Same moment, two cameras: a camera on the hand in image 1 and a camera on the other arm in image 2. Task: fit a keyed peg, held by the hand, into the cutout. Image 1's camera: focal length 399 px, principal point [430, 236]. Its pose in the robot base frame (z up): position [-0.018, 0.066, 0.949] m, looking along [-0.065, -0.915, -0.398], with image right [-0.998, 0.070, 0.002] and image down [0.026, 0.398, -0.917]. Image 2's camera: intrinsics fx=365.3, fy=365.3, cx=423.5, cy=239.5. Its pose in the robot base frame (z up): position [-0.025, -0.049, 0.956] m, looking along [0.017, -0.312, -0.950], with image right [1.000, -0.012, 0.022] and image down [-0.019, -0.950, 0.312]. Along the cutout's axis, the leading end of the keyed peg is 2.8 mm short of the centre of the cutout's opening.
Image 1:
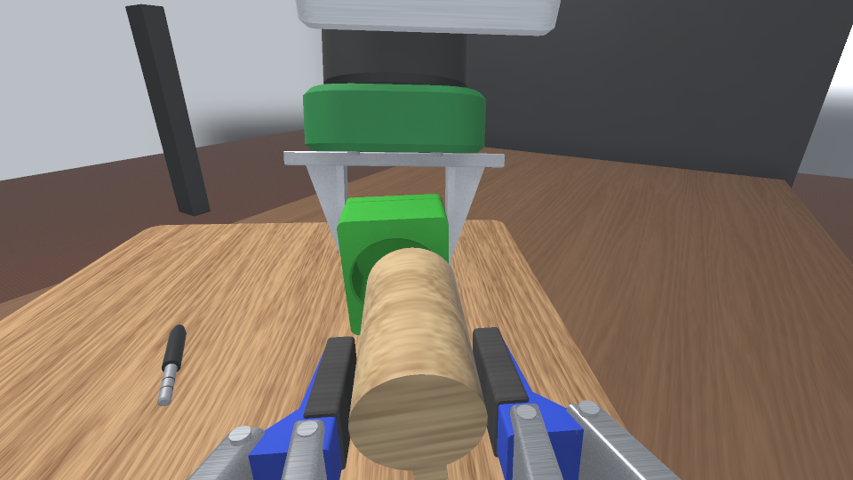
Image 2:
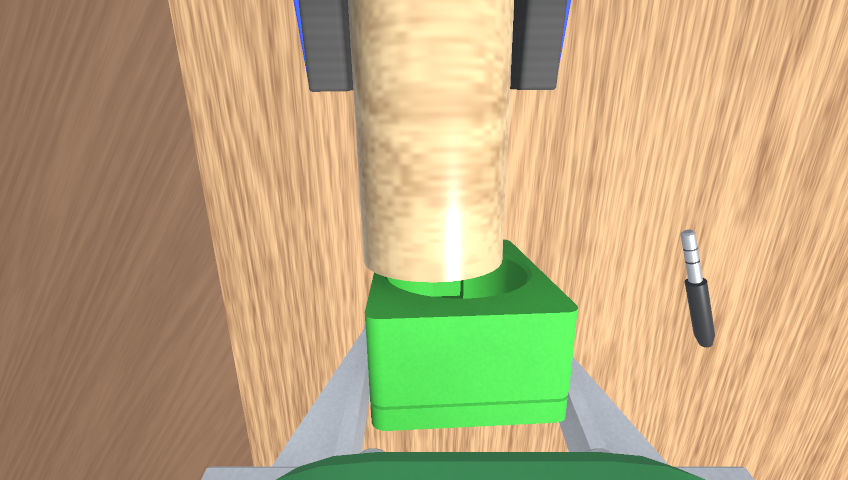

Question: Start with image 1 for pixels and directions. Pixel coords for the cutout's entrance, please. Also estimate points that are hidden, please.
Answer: [396, 280]

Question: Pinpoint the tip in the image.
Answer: [411, 287]

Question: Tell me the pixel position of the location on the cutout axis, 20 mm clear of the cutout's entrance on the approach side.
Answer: [396, 307]

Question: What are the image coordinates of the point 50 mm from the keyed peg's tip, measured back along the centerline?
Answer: [416, 372]

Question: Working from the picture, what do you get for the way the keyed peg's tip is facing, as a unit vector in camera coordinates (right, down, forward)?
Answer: [-0.07, -0.44, 0.89]

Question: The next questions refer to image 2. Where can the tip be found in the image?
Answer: [432, 256]

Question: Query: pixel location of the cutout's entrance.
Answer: [455, 267]

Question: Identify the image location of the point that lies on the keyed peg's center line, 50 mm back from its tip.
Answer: [431, 66]

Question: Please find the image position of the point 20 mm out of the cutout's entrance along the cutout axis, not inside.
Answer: [456, 197]

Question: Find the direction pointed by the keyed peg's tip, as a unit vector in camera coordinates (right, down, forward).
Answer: [0.01, 0.96, 0.27]

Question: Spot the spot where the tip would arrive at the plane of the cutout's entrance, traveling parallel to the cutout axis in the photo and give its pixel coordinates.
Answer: [432, 266]

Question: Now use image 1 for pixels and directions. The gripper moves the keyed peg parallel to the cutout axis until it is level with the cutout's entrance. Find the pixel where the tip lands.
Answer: [411, 283]

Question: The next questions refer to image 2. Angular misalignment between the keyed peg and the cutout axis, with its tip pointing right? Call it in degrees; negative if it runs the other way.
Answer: 0

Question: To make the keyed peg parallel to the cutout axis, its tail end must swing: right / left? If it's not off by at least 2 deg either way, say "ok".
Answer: ok

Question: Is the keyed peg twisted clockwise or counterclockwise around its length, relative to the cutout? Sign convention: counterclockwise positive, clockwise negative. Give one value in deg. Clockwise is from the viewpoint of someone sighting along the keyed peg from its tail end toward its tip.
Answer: +7

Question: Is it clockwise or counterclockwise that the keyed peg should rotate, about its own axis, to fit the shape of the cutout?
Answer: clockwise

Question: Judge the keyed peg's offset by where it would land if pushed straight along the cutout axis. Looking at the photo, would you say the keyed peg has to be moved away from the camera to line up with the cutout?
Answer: No

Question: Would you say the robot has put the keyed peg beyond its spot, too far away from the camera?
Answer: Yes
